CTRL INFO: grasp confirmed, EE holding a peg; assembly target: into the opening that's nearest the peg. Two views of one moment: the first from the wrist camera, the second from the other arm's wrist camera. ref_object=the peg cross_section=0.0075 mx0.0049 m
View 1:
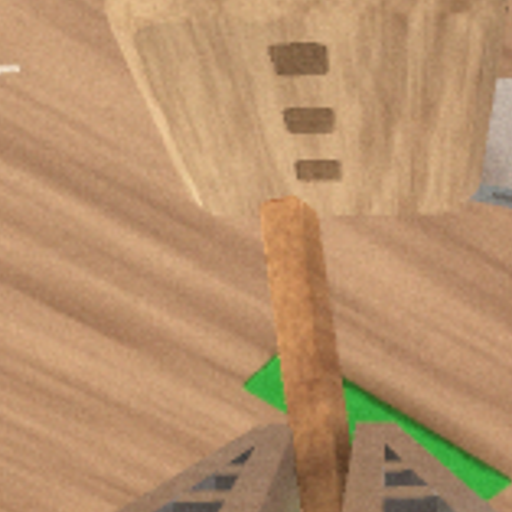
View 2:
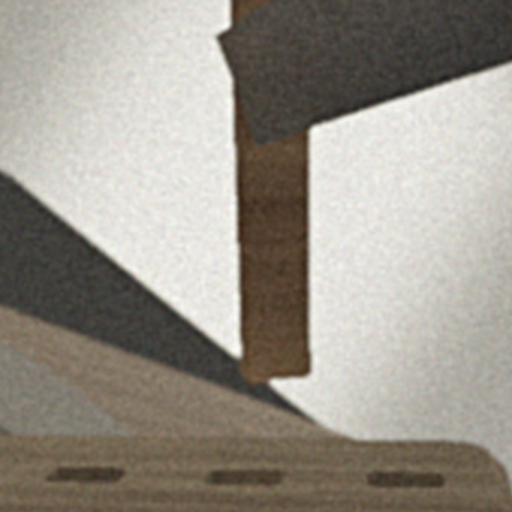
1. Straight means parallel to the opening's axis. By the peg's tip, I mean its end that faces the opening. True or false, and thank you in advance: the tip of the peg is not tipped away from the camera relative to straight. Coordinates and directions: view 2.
False
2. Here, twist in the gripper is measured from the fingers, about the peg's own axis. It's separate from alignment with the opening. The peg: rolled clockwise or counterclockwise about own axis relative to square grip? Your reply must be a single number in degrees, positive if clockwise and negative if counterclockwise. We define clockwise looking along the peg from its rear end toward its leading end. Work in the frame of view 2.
-16
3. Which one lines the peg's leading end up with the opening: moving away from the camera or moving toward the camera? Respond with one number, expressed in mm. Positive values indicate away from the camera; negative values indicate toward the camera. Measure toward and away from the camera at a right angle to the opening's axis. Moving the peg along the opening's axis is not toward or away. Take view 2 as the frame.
-2.1
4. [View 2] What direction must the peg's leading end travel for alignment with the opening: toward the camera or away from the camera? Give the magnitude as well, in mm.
toward, 2.1 mm
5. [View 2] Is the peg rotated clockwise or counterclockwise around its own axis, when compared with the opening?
counterclockwise
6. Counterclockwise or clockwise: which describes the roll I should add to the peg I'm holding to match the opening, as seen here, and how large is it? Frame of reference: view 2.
Clockwise, 16°.
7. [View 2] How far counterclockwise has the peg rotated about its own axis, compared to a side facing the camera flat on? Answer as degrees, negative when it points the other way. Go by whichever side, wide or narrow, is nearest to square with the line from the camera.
11
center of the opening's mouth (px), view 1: [310, 121]
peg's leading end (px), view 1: [287, 205]
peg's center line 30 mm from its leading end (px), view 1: [325, 469]
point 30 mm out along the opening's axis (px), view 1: [314, 378]
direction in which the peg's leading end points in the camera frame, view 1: [-0.15, -0.98, 0.11]
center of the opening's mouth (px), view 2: [244, 477]
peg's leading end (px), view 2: [275, 375]
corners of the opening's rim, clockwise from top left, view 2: [209, 469], [285, 470], [281, 485], [203, 484]
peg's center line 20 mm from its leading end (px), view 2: [272, 189]
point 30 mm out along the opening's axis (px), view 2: [239, 197]
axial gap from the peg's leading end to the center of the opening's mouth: 10.9 mm
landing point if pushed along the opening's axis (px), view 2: [276, 471]
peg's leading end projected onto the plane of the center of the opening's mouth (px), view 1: [286, 110]
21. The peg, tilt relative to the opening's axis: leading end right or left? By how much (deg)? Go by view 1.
left, 7°
